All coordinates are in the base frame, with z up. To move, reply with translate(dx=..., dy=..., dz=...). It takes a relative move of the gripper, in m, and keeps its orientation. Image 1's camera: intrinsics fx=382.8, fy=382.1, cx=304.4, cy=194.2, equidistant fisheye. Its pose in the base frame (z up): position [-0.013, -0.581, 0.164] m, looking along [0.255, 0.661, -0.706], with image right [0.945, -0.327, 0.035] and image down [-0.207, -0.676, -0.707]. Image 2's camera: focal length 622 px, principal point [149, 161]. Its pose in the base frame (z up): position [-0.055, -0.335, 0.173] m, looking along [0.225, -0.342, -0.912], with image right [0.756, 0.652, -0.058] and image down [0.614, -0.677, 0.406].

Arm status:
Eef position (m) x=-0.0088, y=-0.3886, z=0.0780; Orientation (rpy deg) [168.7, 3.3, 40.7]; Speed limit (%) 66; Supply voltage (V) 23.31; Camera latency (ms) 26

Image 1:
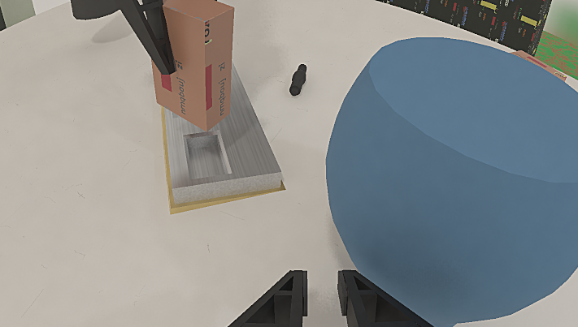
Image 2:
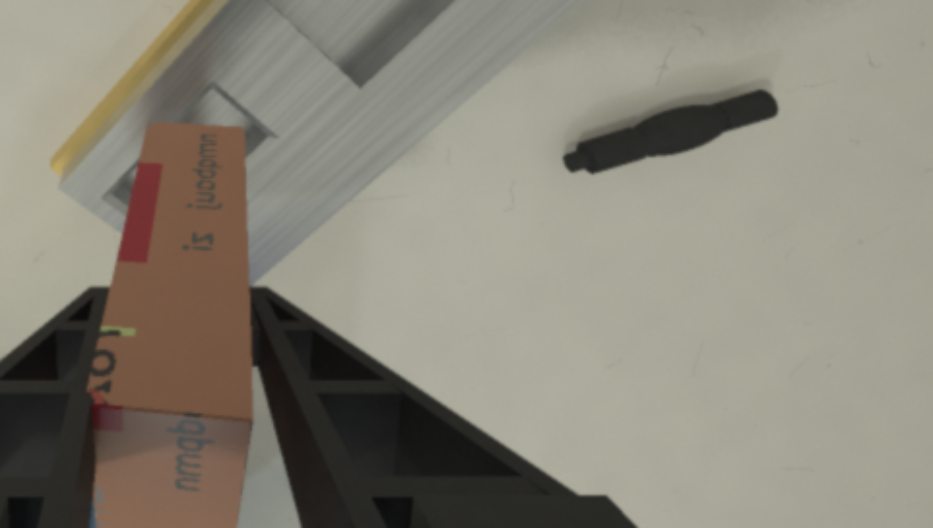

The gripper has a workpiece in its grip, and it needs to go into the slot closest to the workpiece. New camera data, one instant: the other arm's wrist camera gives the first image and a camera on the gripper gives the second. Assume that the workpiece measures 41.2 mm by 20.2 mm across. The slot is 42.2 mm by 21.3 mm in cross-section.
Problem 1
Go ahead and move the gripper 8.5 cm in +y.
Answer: translate(dx=0.0000, dy=0.0850, dz=0.0000)

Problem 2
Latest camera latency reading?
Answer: 26 ms

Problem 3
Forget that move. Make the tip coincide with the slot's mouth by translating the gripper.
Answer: translate(dx=0.0034, dy=-0.0050, dz=-0.0309)
